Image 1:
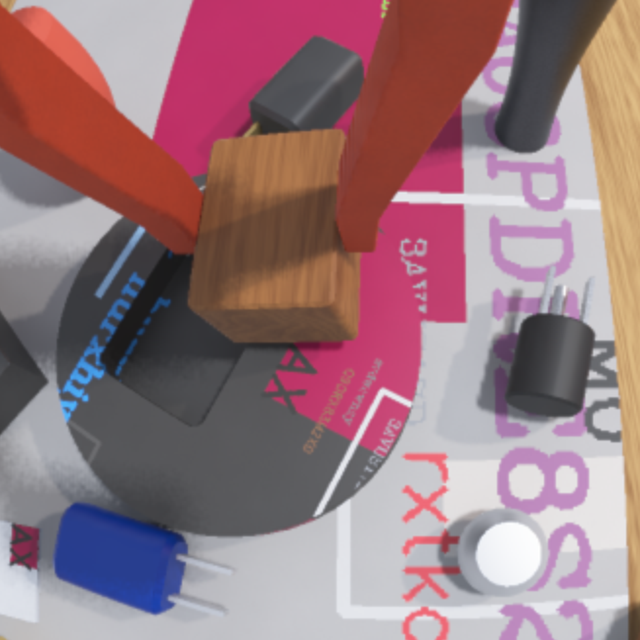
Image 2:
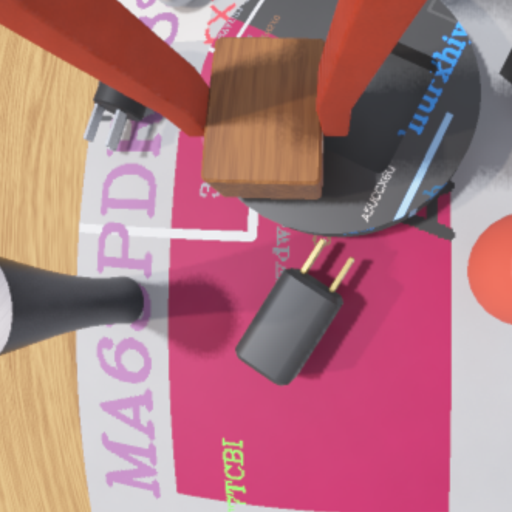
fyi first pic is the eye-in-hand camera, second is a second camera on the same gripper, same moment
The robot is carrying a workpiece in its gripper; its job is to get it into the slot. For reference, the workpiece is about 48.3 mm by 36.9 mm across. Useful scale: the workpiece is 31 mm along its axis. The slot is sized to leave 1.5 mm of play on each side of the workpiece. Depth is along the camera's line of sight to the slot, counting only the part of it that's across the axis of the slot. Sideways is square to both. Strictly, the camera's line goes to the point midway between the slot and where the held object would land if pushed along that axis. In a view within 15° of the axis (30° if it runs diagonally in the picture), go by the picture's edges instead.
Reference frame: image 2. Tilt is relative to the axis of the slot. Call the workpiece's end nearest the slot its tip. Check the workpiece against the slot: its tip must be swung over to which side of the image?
Right
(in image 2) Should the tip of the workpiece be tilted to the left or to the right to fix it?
The tip should be tilted to the right.
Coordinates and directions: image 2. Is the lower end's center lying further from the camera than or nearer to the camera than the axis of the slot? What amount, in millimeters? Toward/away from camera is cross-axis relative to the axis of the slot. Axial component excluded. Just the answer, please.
0.7 mm nearer
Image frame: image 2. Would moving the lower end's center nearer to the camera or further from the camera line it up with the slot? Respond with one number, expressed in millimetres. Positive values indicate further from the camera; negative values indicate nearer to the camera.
+0.7
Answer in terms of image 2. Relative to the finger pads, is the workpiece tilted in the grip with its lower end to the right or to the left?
left
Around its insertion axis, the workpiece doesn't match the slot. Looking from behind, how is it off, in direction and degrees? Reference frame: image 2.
Counter-clockwise by 27°
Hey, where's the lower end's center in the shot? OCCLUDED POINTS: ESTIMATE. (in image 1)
(298, 261)
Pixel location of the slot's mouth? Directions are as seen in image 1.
(187, 323)
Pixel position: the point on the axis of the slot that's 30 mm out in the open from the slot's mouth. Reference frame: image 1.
(153, 287)
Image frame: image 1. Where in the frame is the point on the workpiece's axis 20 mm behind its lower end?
(278, 231)
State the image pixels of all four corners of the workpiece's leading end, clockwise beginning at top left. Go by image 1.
(250, 194), (361, 187), (355, 338), (234, 340)
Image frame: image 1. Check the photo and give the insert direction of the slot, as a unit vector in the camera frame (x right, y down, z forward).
[-0.08, 0.36, 0.93]
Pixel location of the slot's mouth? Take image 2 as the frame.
(366, 94)
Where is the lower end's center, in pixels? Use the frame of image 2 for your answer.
(273, 133)
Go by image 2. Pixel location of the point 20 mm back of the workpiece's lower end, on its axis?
(267, 116)
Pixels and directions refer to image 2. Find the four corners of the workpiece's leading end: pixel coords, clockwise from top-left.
(232, 74), (323, 76), (319, 197), (223, 194)
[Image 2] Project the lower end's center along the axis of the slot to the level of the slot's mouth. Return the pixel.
(278, 138)
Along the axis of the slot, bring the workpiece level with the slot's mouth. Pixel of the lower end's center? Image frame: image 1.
(301, 271)
